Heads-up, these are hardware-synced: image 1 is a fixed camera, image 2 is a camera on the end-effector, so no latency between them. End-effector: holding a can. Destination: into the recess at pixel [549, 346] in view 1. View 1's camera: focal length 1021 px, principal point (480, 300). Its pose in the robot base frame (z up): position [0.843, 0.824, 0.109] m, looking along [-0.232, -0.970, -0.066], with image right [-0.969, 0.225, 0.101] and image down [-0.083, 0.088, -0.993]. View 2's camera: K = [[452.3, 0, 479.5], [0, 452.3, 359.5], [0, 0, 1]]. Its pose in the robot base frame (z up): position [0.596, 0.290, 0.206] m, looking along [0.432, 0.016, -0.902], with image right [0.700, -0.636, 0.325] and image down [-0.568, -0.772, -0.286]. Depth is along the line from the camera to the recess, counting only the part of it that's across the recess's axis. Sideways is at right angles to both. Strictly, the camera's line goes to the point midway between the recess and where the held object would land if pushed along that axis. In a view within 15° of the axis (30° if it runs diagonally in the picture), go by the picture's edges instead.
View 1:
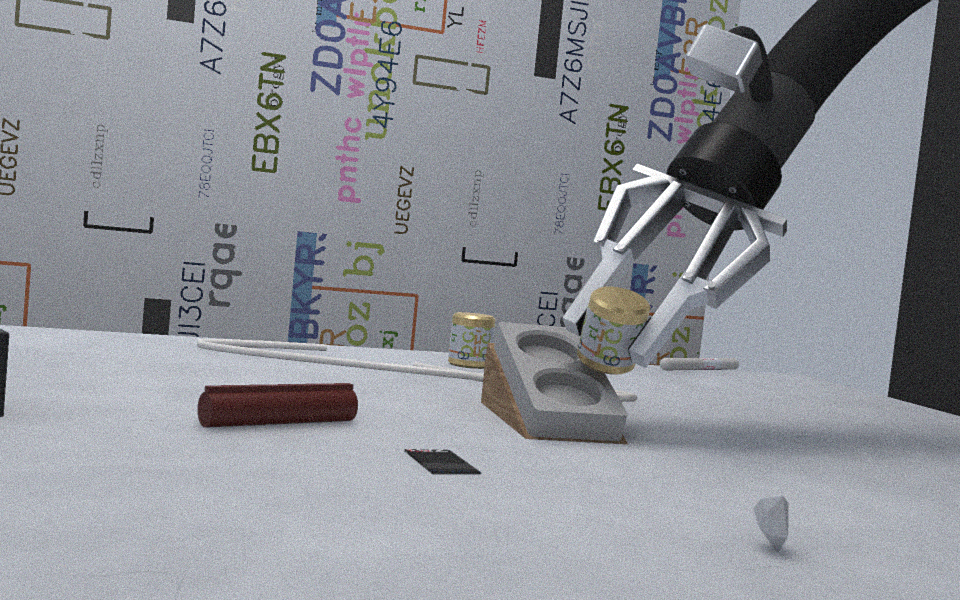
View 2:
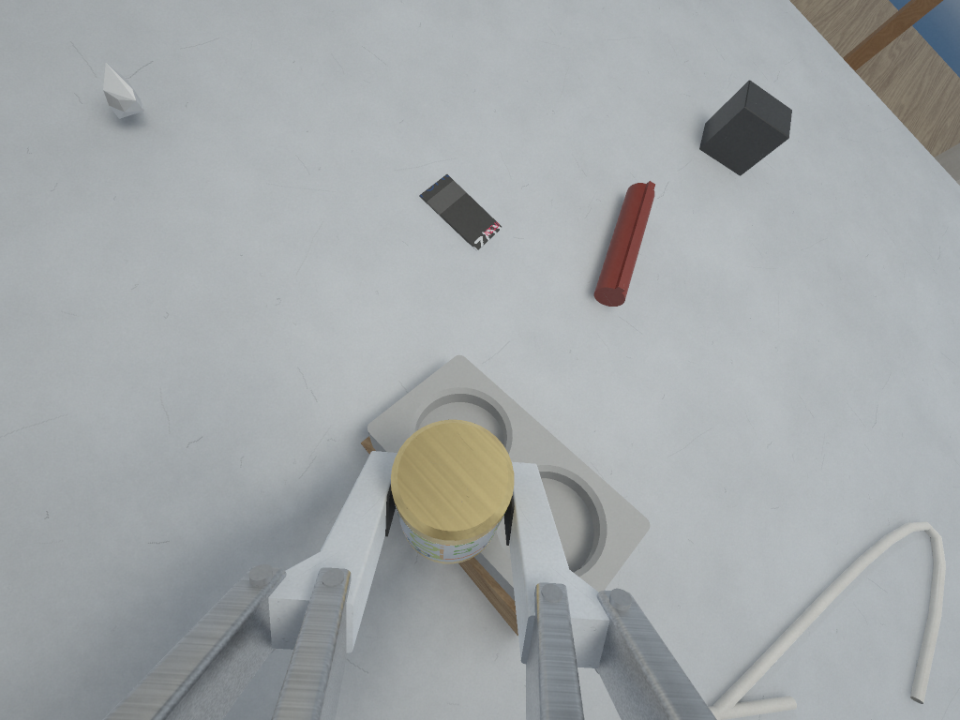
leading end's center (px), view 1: (605, 361)
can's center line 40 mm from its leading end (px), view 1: (620, 300)
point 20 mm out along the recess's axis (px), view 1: (556, 317)
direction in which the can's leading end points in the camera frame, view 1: [-0.17, 0.90, 0.40]
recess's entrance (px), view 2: (551, 519)
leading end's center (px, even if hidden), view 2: (449, 511)
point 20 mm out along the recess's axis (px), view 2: (563, 505)
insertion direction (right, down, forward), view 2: [-0.08, 0.54, 0.84]
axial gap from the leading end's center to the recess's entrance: 7 mm
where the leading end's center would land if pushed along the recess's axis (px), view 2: (449, 516)
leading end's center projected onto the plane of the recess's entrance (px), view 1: (602, 371)
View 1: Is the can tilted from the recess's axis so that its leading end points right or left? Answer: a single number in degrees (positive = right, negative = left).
0
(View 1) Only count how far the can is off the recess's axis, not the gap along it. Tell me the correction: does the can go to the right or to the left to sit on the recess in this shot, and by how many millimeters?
To the left, 35 millimeters
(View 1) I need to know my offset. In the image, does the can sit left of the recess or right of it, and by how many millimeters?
Right of it, 35 mm
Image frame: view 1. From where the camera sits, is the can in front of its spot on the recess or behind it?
in front
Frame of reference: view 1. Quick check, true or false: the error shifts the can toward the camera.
True
